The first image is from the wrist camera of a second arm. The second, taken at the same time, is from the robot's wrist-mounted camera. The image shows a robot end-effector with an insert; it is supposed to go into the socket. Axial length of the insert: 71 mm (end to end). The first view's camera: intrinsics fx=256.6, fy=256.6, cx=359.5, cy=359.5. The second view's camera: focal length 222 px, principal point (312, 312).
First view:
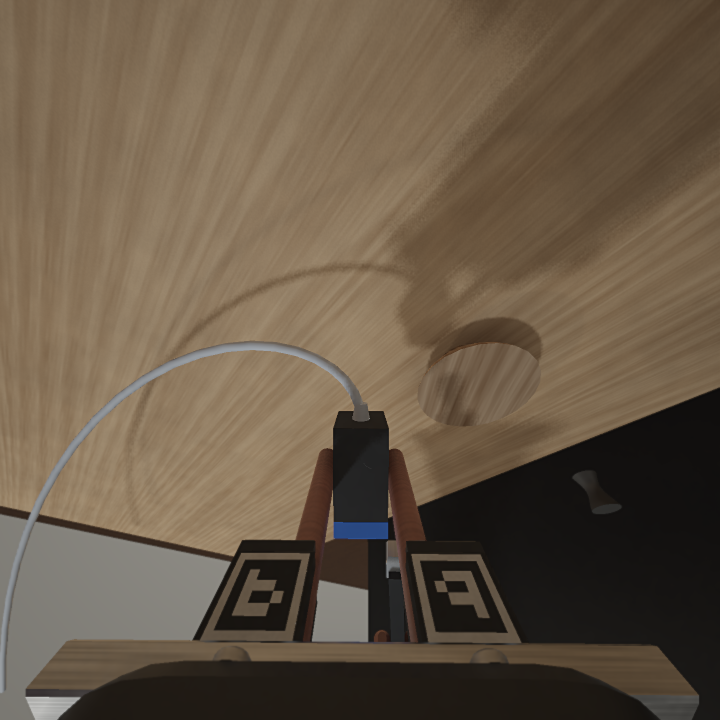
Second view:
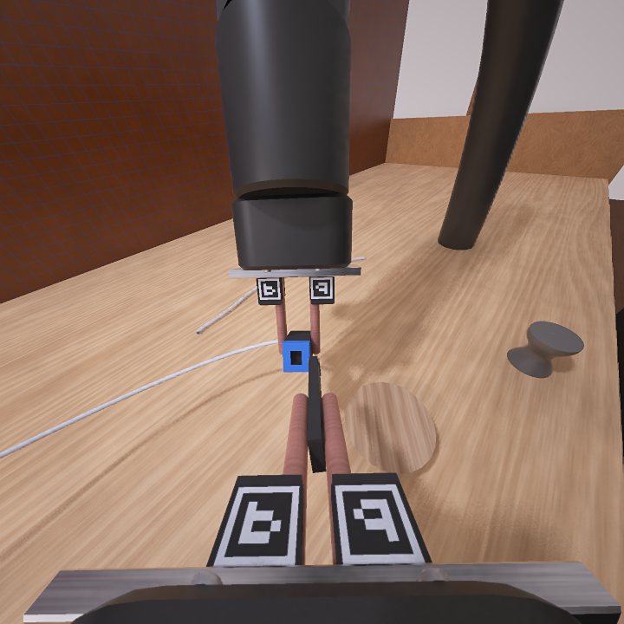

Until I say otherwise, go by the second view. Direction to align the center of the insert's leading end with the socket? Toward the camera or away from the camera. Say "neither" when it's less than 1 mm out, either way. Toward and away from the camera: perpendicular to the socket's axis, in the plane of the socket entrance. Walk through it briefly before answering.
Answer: The second view: tip at (314, 363), socket at (296, 358)
The first view: tip at (394, 548), socket at (360, 518)
Let g be the gap along the axis, d the offset away from the second view's camera, and s the offset to the right in the second view
s ≈ 13.0 mm
In the second view it looks -0.7 mm out along the axis: 0.35 g + 0.93 d - 0.11 s = -0.7
In the first view it looks 10.0 mm out along the axis: 0.81 g - 0.57 d - 0.15 s = 10.0
Solving: g = 12.1 mm, d = -3.8 mm
=> away
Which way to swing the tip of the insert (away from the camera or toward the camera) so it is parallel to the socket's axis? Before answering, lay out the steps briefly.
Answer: Tip at (314, 363)
50 mm back along its center line: (315, 414)
If it were straight, that would be at (309, 406)
The difference has a component of 6.8 px away from the camera
At about 2.18 px/mm, that's 6.8 / 2.18 = 3.1 mm
Its tail end leans asin(3.1 / 50) = 4° that way, so its tip points toward the camera
=> away
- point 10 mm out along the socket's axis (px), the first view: (360, 542)
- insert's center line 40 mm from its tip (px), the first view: (397, 631)
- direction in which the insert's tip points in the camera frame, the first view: [-0.05, -0.99, -0.16]
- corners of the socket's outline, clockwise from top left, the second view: (290, 351), (301, 351), (301, 364), (290, 364)
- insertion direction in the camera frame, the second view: [0.05, -0.14, 0.99]
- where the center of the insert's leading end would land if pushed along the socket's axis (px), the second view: (315, 357)
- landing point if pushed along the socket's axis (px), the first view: (395, 519)
